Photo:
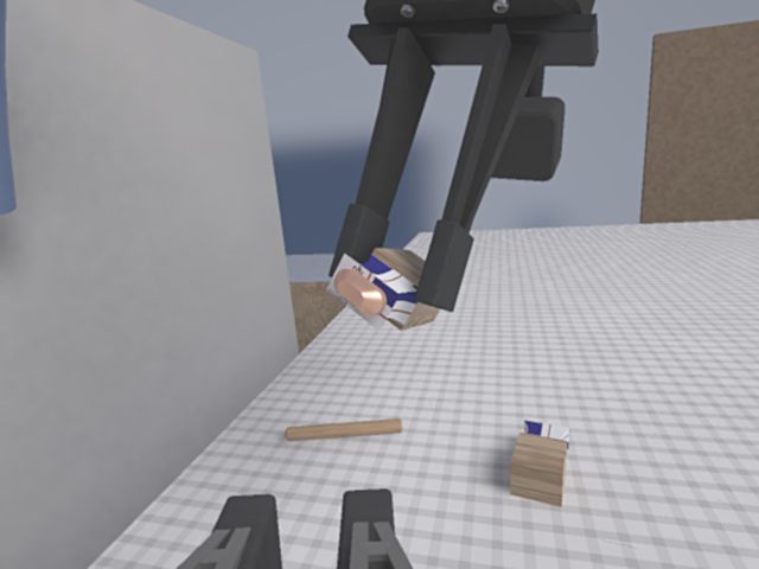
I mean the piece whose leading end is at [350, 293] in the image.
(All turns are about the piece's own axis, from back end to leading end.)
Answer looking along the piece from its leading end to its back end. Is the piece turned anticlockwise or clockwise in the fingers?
clockwise
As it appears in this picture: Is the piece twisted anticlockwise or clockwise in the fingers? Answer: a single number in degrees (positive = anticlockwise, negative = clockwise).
-19
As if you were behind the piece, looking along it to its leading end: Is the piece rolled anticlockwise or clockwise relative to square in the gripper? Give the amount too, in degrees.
anticlockwise, 19°
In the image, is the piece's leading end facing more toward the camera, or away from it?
toward
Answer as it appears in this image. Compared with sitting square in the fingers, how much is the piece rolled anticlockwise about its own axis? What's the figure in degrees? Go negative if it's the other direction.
-19
